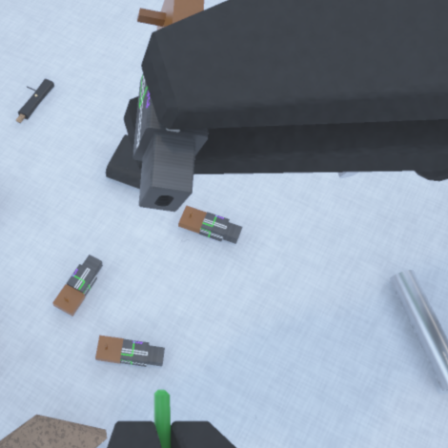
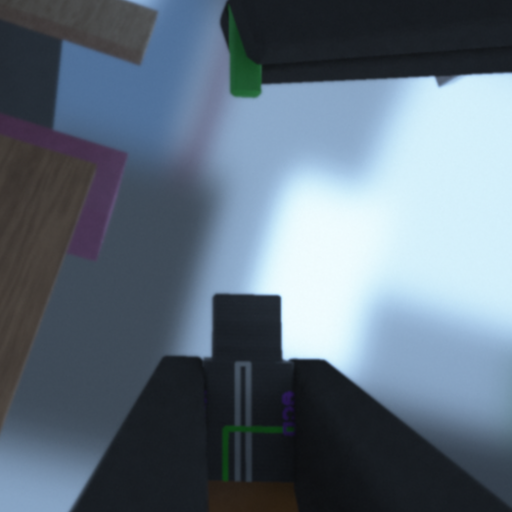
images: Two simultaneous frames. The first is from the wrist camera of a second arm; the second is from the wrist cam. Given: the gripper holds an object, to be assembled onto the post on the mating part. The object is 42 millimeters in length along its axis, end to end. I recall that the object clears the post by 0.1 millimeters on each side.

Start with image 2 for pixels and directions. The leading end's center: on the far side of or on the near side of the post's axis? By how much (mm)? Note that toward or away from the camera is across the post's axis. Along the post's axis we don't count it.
Near side, 1 mm

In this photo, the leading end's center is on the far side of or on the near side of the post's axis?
Near side

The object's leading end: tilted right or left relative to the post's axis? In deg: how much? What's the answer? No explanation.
Right, 1°

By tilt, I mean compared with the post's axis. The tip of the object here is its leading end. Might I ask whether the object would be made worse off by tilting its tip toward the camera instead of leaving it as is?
No

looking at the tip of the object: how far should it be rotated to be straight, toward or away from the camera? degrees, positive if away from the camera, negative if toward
-6°

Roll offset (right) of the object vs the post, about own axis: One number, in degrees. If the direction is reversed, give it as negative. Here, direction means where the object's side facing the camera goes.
-8

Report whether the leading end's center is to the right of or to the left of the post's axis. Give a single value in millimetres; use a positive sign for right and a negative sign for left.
-1

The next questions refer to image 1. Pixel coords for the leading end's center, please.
(164, 200)

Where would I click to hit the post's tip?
(161, 390)

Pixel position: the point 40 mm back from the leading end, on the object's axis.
(179, 6)

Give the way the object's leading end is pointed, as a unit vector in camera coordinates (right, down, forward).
[-0.09, 0.98, -0.16]

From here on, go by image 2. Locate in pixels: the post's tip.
(245, 96)

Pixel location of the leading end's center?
(245, 295)

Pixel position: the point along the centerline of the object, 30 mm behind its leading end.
(246, 495)

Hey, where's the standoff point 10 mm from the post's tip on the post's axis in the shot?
(246, 152)

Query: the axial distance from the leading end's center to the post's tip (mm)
34 mm

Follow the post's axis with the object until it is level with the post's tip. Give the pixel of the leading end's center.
(242, 94)

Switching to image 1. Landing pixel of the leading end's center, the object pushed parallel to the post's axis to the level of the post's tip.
(166, 389)

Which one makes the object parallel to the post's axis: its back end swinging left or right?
Left

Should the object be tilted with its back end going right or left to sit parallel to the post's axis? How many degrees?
Left, 5°

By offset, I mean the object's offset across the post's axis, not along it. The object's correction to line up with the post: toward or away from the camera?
Toward

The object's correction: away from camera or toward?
Toward the camera.
